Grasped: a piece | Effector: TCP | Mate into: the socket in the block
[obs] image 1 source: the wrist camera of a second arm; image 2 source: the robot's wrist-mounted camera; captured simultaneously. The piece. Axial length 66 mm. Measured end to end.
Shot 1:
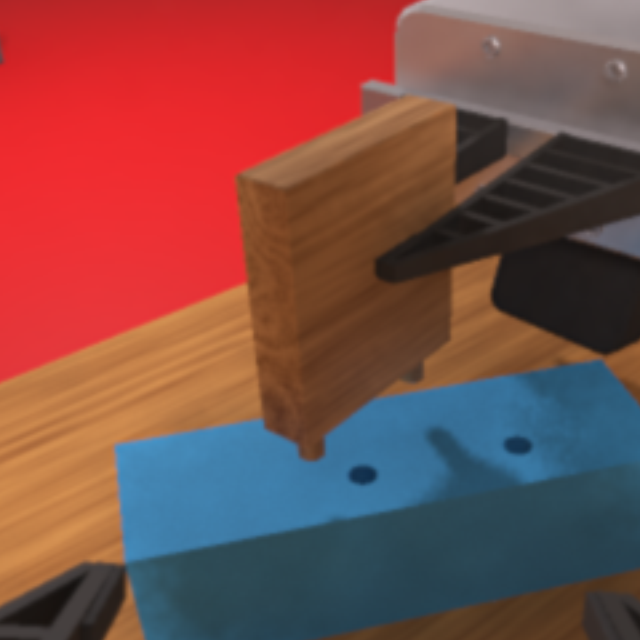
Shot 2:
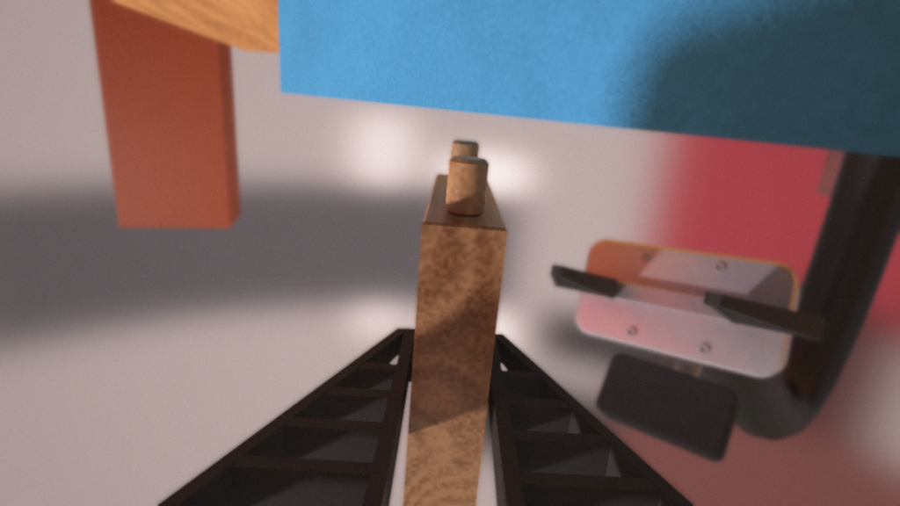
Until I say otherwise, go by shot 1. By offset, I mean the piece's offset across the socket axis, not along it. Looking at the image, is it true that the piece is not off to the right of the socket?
Yes
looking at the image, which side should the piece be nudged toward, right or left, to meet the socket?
right
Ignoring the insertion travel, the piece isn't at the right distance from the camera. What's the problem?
It's too far from the camera.
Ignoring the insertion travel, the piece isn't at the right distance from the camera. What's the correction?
Bring it closer to the camera.
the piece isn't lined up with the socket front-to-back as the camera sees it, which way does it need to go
forward, toward the camera
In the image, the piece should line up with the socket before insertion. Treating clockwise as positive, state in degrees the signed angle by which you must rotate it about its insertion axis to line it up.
+37°
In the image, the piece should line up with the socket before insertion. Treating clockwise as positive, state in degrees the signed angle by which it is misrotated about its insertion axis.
-37°
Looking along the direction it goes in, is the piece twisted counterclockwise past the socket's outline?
Yes.
